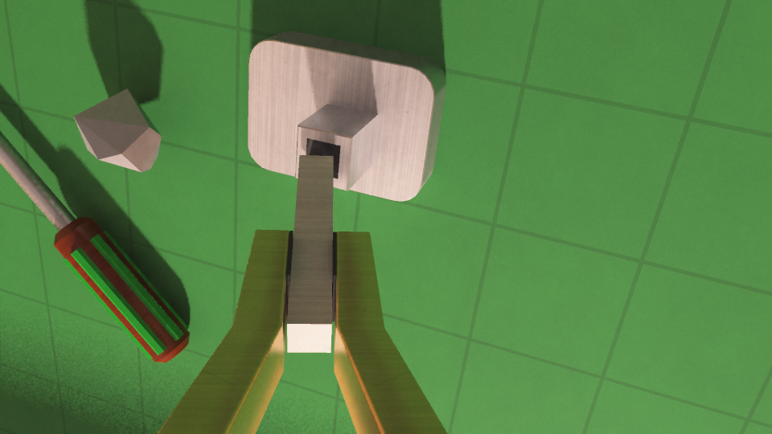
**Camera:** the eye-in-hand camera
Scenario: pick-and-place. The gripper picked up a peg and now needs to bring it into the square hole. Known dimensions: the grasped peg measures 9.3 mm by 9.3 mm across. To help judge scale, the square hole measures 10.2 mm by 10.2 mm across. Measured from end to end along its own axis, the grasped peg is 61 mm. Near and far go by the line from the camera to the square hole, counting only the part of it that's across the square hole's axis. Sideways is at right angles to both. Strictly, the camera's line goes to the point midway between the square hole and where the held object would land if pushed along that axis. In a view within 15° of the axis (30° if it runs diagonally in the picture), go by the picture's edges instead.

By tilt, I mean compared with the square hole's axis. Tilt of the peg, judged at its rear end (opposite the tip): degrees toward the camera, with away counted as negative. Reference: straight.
5°

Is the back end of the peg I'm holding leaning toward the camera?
Yes.

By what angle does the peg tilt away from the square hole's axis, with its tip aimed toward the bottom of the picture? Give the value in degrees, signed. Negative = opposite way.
-25

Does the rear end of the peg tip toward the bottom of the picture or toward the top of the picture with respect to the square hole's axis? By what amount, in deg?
down, 25°

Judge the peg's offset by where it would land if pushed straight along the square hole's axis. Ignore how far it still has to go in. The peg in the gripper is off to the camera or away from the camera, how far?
Away from the camera, 1.5 mm.

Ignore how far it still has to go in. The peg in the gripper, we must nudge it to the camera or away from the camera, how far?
To the camera, 1.5 mm.

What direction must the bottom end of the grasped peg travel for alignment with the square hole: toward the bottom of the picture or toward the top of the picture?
up

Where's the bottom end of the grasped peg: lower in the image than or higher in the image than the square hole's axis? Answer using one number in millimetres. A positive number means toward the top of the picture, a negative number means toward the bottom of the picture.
-1.1
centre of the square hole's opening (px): [322, 158]
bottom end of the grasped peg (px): [316, 169]
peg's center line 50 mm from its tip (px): [310, 301]
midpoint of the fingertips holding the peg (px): [312, 255]
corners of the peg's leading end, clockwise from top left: [299, 155], [333, 156], [332, 182], [299, 182]
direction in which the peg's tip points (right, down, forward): [-0.05, -0.65, 0.76]
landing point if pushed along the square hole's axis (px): [321, 164]
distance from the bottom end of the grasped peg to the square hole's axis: 1.8 mm
